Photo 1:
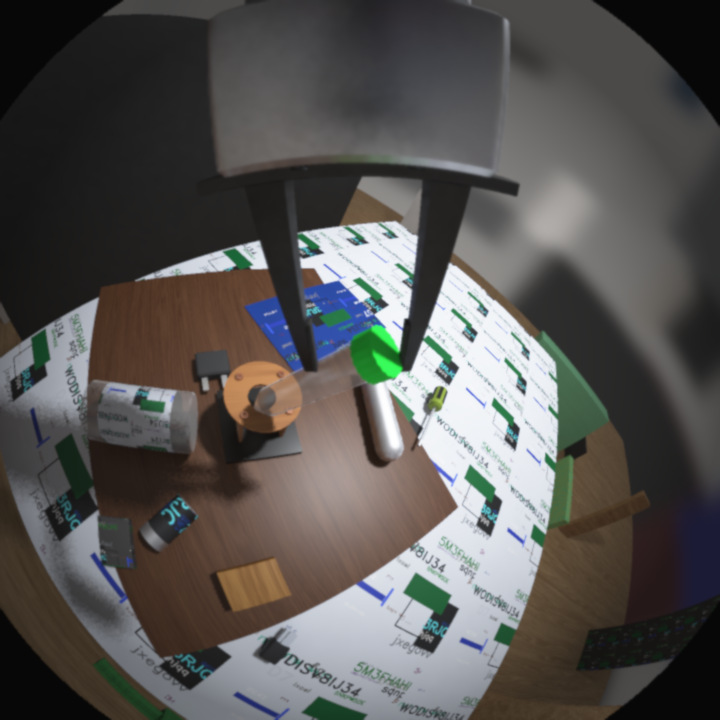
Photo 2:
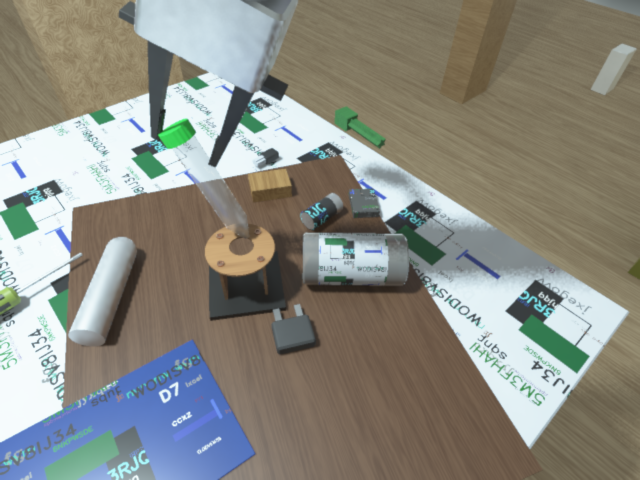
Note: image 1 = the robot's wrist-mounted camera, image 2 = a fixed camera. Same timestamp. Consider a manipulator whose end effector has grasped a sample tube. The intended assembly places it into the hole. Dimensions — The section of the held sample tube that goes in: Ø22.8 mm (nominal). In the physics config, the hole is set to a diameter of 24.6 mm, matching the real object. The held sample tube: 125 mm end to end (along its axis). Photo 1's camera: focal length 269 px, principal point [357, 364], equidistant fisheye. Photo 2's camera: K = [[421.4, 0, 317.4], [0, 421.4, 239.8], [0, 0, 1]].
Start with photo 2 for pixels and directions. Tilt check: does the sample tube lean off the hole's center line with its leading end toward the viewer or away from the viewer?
Toward

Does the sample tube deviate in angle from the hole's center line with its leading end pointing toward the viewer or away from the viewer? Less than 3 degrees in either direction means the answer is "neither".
Toward

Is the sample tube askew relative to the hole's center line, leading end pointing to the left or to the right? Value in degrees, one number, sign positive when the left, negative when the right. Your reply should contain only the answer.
-22.0

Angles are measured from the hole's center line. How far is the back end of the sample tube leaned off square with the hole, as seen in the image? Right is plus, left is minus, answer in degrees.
-22.0°

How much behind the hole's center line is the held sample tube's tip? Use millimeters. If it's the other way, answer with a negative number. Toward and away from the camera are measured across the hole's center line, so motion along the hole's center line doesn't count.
9.6

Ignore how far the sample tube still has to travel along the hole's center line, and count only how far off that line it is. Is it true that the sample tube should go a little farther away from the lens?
No

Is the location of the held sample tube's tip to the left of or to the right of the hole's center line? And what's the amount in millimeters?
Right, 6.6 mm

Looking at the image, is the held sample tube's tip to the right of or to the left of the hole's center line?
Right
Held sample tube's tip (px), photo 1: [256, 407]
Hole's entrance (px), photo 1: [262, 396]
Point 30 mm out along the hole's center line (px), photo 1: [266, 377]
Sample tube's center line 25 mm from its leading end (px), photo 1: [273, 399]
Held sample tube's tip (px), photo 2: [246, 236]
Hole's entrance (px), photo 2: [241, 245]
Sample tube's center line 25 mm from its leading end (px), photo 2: [234, 217]
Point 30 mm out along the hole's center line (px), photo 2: [238, 224]
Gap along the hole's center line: 1.5 mm
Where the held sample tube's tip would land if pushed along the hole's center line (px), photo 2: [247, 237]
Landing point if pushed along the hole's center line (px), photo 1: [256, 407]

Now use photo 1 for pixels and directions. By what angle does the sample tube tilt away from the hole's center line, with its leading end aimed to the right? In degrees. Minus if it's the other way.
-26.7

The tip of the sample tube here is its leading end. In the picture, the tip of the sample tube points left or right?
left
